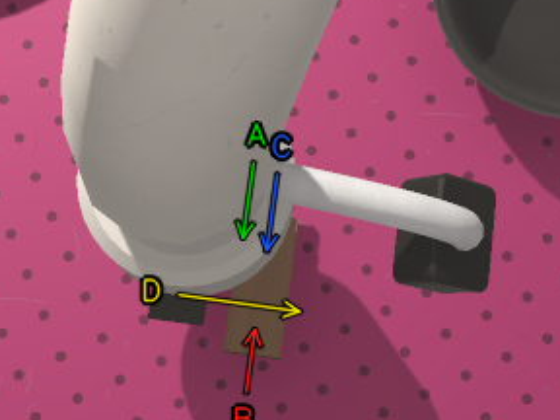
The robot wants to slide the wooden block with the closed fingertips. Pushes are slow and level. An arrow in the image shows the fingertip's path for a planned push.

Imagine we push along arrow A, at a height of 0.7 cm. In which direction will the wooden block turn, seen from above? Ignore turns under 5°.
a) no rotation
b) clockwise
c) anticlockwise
c
